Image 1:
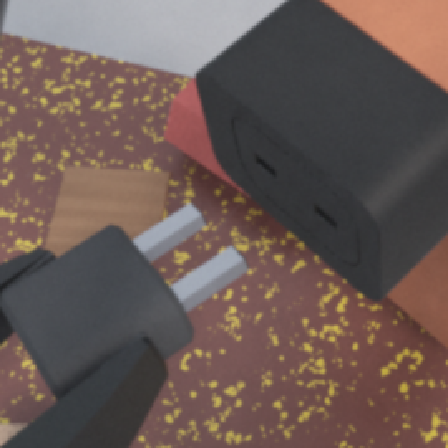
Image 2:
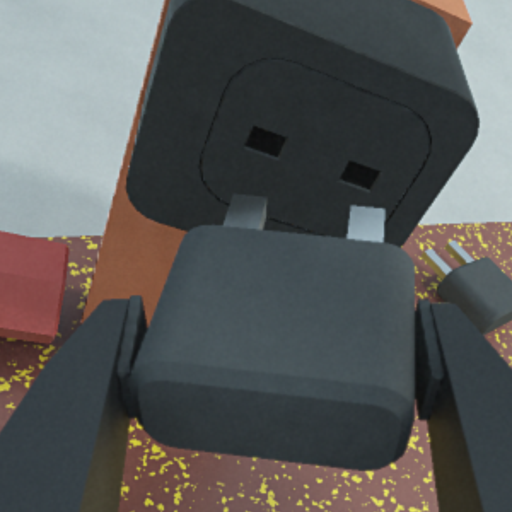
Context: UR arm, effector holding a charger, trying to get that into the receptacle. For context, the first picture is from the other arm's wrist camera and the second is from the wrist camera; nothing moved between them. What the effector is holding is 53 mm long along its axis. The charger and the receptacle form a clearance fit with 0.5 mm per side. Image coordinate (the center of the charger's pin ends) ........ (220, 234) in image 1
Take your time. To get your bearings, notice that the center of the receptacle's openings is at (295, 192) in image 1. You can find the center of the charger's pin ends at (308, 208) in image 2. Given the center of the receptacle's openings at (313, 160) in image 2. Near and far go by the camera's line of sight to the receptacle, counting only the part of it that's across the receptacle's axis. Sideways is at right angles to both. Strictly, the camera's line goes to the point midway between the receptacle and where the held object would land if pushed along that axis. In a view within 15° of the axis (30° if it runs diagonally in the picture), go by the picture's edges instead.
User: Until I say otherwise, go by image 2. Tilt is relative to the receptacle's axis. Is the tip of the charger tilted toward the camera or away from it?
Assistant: away
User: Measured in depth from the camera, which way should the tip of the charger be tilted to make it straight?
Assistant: Toward the camera
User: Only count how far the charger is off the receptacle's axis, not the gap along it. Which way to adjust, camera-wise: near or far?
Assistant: Far.
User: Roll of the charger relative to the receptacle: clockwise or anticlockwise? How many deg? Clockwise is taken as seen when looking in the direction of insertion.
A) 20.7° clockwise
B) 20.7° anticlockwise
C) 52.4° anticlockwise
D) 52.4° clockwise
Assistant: B
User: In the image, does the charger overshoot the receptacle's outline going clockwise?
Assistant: No.
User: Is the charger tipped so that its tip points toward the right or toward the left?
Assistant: Its tip points toward the right.
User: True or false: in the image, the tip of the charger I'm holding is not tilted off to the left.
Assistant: True
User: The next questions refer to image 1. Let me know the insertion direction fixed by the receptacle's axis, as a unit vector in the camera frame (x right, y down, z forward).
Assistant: [0.70, -0.59, 0.39]
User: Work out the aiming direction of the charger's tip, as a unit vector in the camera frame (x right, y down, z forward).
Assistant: [0.80, -0.50, 0.33]
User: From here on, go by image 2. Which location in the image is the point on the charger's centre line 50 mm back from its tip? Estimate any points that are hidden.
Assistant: (270, 413)
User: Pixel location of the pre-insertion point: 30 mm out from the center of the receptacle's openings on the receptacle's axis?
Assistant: (319, 254)
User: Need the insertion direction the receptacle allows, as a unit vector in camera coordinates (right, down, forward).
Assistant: [-0.01, -0.78, 0.63]
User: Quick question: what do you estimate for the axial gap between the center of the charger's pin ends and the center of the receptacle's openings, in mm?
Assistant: 22 mm
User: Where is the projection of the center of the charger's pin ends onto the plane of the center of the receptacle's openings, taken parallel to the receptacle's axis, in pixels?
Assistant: (305, 141)
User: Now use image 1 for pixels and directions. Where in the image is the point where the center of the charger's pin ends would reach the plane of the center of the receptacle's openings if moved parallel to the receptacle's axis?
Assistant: (284, 177)
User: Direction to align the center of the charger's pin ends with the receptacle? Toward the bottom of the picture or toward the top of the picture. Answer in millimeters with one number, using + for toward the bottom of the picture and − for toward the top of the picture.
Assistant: 5
